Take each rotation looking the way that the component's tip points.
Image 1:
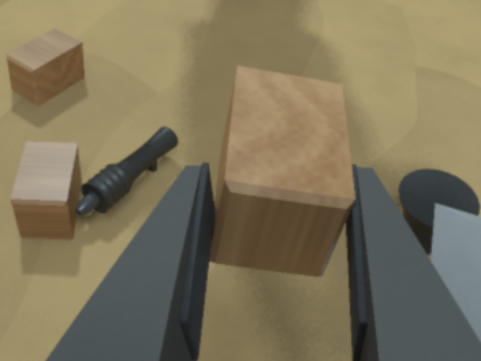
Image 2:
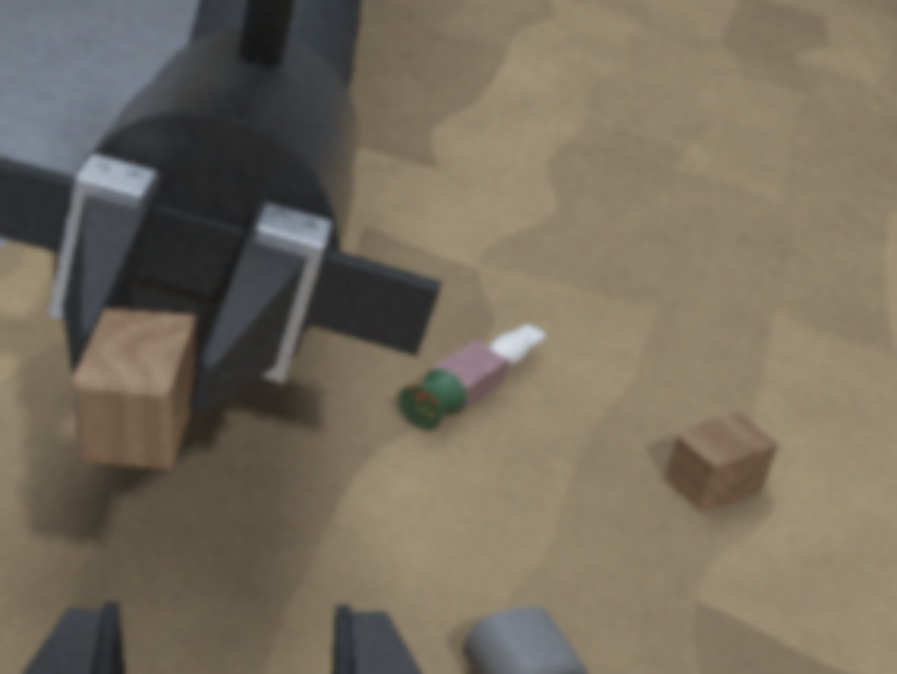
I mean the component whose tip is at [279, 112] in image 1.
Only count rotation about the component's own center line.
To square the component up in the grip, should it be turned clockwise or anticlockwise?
Anticlockwise

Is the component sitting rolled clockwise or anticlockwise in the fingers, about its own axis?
Clockwise
